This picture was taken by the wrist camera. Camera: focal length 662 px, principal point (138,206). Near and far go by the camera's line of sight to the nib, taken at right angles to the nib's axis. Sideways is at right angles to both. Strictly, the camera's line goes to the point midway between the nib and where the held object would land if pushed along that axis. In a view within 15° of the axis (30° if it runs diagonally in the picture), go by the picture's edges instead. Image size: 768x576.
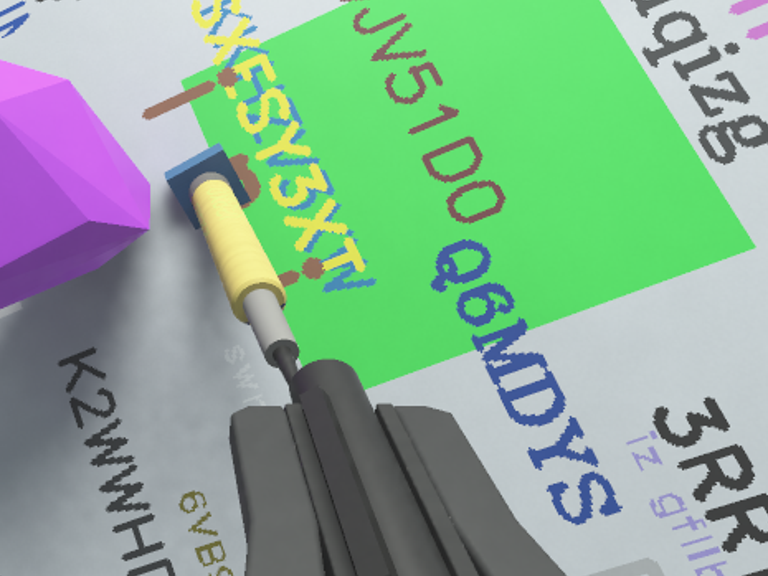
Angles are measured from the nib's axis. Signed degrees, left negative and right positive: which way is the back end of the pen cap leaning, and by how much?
-4°
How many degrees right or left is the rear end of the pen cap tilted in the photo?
4° left.
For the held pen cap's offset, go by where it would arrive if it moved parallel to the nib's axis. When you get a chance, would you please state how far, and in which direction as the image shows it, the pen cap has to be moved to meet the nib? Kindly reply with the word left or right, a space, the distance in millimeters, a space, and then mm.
left 3.5 mm
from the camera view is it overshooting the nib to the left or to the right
to the right
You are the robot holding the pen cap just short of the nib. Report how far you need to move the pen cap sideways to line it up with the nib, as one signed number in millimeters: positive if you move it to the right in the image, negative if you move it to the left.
-3.5 mm
